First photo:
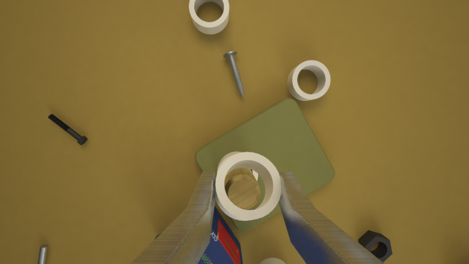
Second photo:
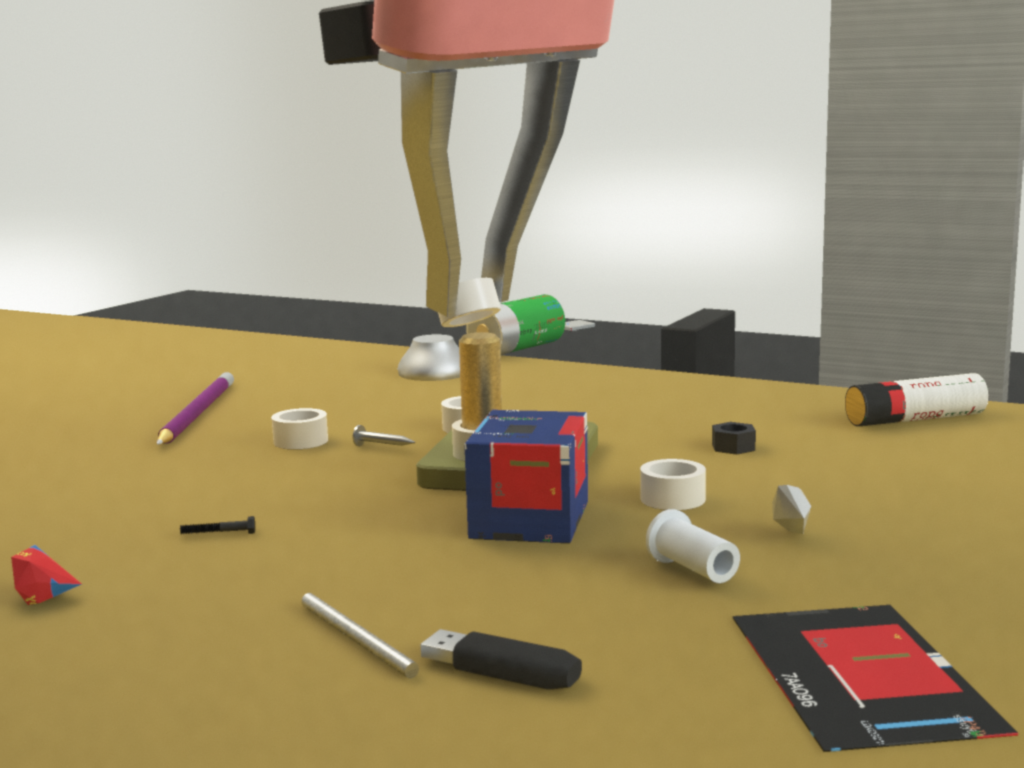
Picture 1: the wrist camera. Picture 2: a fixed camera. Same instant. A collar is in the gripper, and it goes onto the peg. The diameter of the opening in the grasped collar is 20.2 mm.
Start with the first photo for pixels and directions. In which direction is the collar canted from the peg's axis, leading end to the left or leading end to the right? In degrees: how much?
left, 11°

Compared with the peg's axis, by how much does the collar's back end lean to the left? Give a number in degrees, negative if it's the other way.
-11

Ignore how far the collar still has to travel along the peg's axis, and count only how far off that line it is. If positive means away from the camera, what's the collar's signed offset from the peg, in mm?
-4.4 mm

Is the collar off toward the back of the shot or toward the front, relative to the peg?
Toward the front

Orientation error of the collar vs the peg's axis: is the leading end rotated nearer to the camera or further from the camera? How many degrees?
further, 23°

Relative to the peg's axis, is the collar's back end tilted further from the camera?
no
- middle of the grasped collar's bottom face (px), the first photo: (243, 189)
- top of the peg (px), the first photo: (242, 193)
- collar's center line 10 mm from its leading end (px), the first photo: (247, 185)
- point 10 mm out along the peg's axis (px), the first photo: (244, 200)
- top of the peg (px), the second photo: (479, 335)
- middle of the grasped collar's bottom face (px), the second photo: (471, 317)
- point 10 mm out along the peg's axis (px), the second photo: (478, 313)
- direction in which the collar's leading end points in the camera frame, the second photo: [0.27, 0.96, -0.12]
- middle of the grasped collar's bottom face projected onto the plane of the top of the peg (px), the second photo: (472, 334)
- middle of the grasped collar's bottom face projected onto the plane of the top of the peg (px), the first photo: (242, 184)

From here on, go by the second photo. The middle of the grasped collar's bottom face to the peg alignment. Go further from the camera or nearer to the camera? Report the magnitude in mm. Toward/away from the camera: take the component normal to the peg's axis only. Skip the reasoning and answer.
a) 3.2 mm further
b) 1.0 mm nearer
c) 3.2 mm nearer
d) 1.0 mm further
c

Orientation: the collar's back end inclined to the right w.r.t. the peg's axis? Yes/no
no

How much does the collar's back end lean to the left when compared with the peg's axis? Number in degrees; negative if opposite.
13
